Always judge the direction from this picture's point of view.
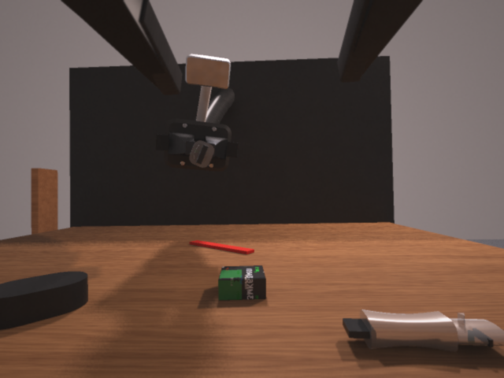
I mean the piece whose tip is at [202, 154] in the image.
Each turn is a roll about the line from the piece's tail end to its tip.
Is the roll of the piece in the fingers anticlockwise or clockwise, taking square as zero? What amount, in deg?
clockwise, 18 degrees
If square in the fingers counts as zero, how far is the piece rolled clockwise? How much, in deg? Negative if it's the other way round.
18
